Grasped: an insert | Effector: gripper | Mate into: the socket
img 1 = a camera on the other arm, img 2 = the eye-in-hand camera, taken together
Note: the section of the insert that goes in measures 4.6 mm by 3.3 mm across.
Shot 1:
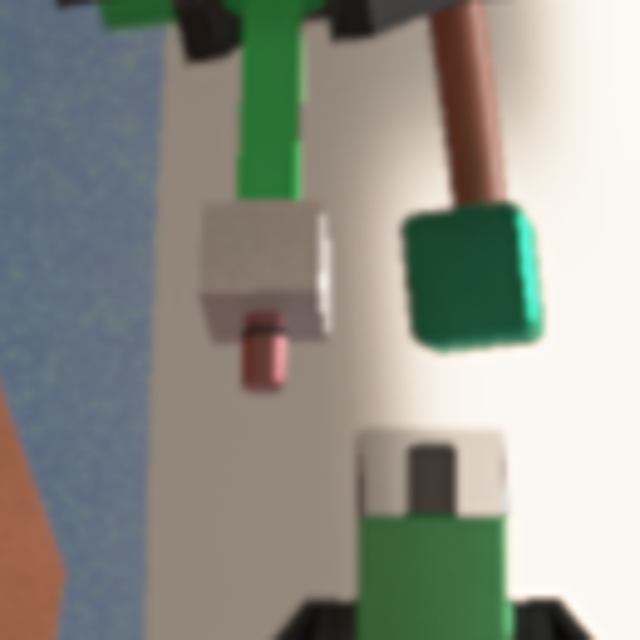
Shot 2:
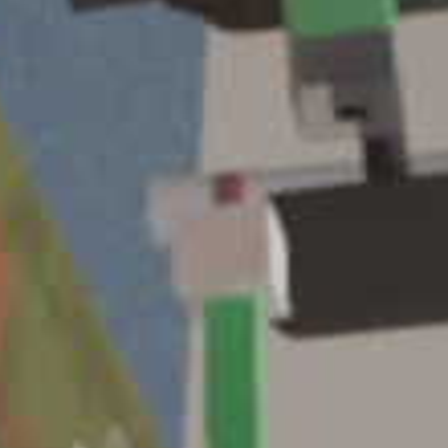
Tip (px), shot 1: (263, 387)

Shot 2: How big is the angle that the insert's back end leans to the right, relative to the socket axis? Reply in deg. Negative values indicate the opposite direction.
-1.1

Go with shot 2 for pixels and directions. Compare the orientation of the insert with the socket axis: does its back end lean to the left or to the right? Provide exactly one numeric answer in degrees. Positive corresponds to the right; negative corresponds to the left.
-1.1
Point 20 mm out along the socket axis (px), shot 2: (363, 245)

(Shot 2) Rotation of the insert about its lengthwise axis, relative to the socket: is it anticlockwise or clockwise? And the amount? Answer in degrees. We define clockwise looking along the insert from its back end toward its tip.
Hard to tell from this view: probably between 6.0° clockwise and 46.0° anticlockwise. I'd look again from closer, or from another side.
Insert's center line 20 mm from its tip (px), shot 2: (231, 308)

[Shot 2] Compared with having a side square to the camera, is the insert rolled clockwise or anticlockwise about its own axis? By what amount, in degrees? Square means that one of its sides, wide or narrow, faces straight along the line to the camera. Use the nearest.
Hard to tell from this view: probably between 17.0° clockwise and 36.0° anticlockwise. A closer look or another angle would help.

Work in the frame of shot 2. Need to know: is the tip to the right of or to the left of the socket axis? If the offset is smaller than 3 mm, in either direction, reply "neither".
Left

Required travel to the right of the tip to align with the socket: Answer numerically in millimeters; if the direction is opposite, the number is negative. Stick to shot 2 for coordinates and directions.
+17.1

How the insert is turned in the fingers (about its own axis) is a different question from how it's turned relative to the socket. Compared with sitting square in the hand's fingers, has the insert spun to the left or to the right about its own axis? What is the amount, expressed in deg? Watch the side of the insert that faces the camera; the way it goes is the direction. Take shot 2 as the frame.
Can't tell exactly from this view: probably between 49.0° left and 3.0° right. I'd look again from closer, or from another side.

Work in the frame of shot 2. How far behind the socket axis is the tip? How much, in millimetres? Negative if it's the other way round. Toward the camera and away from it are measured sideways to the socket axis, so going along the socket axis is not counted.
+4.8

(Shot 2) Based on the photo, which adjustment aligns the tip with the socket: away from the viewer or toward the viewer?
Toward
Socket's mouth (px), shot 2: (350, 113)
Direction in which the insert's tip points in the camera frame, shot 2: [-0.01, -0.94, 0.33]
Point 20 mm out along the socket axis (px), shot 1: (431, 276)
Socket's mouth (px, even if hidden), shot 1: (432, 448)
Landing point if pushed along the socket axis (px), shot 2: (227, 139)
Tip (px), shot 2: (229, 176)
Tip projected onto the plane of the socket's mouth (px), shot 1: (261, 440)
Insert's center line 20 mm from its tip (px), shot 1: (267, 221)
